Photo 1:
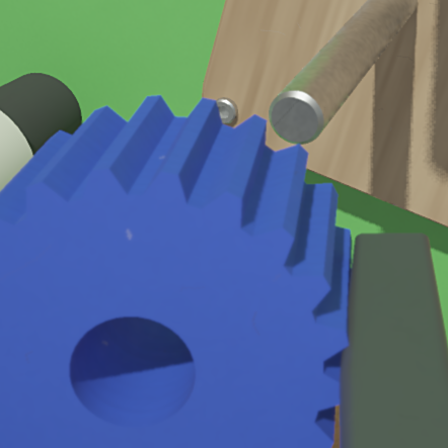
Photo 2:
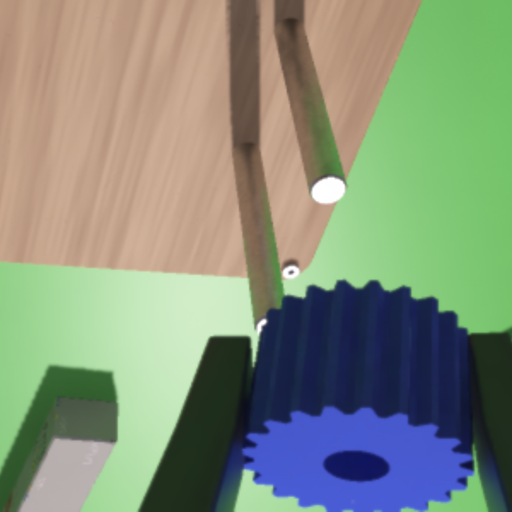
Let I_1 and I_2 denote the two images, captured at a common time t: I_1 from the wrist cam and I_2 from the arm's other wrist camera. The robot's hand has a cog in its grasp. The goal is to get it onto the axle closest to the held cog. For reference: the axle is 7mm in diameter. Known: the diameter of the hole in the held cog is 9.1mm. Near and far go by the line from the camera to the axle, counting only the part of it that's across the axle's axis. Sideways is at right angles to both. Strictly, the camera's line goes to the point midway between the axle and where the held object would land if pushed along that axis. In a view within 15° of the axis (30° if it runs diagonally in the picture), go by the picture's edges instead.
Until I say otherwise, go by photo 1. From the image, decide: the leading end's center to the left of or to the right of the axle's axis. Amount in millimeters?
right, 0.4 mm

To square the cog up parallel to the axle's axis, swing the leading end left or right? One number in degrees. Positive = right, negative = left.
+8

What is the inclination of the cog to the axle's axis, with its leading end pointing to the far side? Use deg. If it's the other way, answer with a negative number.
+14

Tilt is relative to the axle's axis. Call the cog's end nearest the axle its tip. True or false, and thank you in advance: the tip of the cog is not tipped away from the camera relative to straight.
False
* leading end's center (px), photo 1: [177, 262]
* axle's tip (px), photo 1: [294, 119]
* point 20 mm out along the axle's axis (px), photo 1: [229, 195]
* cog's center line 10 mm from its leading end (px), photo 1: [155, 316]
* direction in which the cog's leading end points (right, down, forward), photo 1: [-0.06, -0.24, 0.97]
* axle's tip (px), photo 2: [328, 190]
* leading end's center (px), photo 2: [364, 341]
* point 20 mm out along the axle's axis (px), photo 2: [349, 277]
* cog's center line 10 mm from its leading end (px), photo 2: [360, 405]
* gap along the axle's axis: 32.6 mm
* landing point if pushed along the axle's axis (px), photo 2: [327, 189]
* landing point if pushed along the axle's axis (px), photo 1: [296, 122]
